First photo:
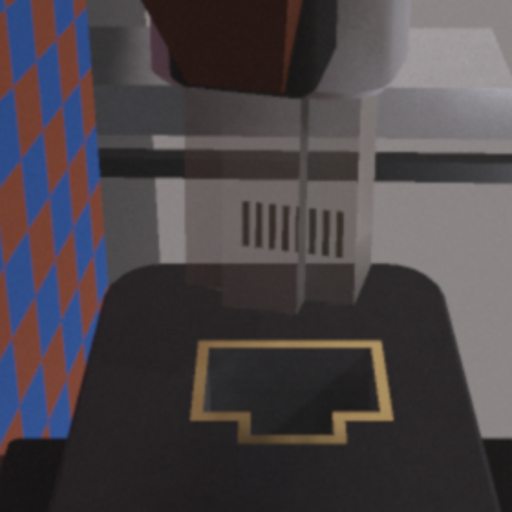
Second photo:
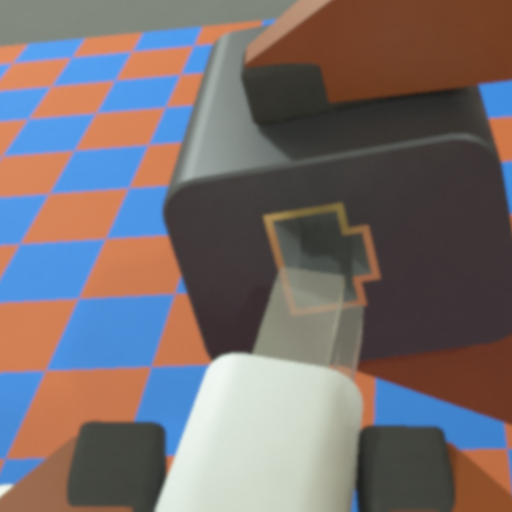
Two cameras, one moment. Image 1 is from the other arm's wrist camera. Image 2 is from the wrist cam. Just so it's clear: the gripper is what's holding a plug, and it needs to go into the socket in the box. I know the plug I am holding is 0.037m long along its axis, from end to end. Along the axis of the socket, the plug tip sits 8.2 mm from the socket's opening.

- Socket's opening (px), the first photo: (290, 379)
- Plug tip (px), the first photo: (280, 277)
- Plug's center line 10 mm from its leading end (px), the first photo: (282, 140)
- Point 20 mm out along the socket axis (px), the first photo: (292, 127)
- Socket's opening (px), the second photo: (316, 261)
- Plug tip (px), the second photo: (310, 314)
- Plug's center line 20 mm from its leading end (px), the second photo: (272, 465)
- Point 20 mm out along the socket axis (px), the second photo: (310, 388)
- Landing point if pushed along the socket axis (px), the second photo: (312, 267)
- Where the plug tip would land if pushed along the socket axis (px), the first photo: (280, 373)
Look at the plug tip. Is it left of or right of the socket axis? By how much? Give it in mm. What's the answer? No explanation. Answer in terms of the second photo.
Left, 0.4 mm
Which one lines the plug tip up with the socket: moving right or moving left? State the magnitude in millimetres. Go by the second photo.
Right, 0.4 mm
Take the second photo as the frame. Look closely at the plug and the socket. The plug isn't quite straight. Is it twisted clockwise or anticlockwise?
clockwise
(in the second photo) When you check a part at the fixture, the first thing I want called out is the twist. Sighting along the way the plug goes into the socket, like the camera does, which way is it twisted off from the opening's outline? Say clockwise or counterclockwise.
clockwise
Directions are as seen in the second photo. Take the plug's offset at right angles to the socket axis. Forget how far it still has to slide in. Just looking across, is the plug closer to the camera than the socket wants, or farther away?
farther away
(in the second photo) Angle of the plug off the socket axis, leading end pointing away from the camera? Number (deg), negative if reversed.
-1
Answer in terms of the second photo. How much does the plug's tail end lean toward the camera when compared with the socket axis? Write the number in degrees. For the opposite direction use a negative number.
-1
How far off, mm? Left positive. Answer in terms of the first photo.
0.8 mm
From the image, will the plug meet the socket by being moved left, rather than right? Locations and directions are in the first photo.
No
